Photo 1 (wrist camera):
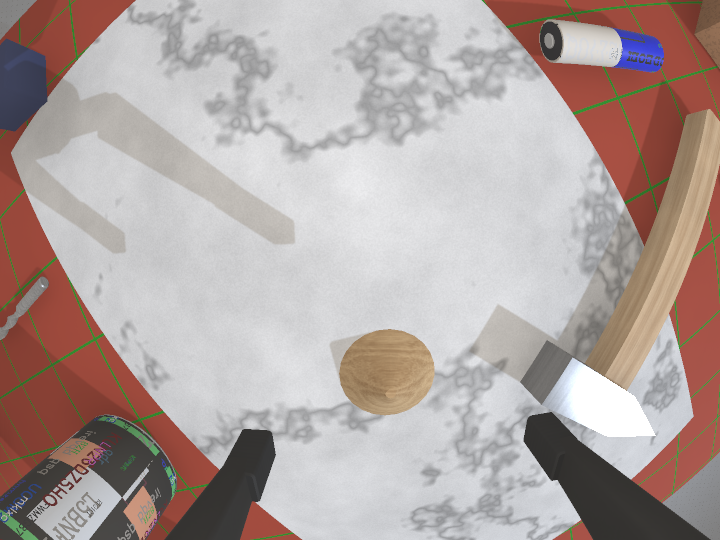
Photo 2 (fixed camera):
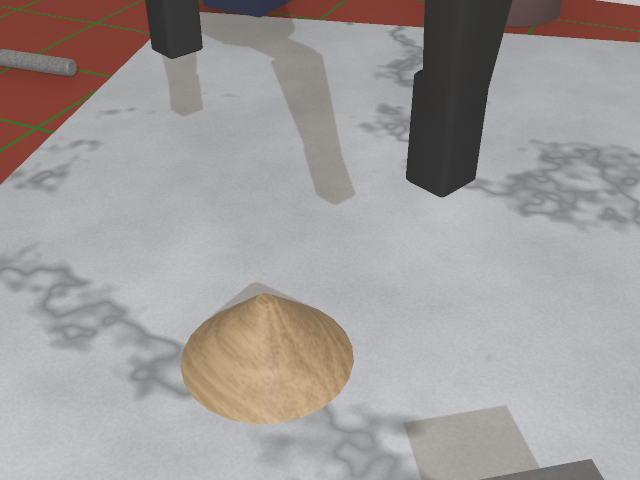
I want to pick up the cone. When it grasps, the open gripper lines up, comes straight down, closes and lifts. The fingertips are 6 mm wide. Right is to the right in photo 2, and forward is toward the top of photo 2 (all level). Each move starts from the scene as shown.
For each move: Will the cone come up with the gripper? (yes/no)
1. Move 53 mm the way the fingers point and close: no
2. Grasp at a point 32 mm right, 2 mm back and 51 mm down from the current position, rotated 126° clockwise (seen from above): no
